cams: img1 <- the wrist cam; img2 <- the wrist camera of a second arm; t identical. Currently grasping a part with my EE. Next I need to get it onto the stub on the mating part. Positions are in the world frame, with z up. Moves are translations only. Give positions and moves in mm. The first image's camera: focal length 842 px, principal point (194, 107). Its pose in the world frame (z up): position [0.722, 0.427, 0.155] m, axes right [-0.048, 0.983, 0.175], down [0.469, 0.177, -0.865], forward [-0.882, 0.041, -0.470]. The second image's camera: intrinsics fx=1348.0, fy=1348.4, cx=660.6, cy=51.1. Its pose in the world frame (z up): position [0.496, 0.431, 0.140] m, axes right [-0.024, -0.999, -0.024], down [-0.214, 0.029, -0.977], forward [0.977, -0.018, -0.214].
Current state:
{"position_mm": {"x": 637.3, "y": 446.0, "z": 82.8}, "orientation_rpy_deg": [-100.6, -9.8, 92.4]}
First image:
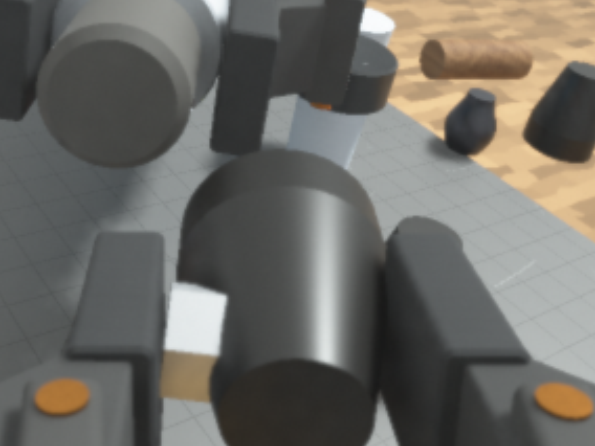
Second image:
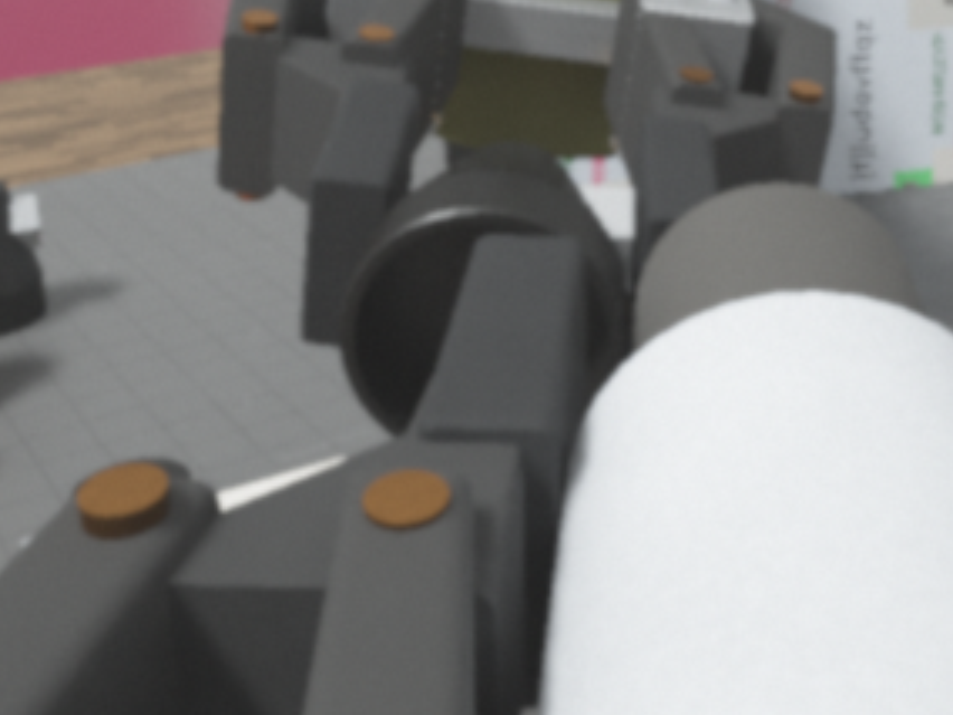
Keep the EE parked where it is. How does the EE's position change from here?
{"x": 0.0, "y": 0.0, "z": 0.0}
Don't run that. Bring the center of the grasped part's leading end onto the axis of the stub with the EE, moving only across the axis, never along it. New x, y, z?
{"x": 635.1, "y": 417.8, "z": 93.2}
